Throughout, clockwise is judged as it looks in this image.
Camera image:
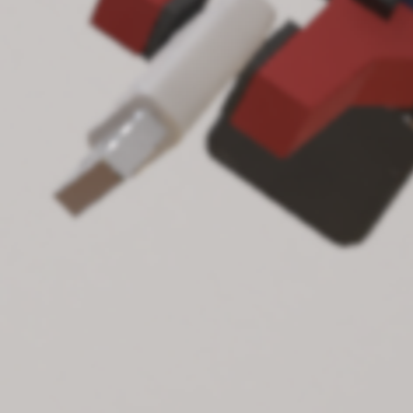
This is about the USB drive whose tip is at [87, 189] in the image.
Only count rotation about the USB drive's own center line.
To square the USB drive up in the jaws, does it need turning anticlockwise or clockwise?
Anticlockwise
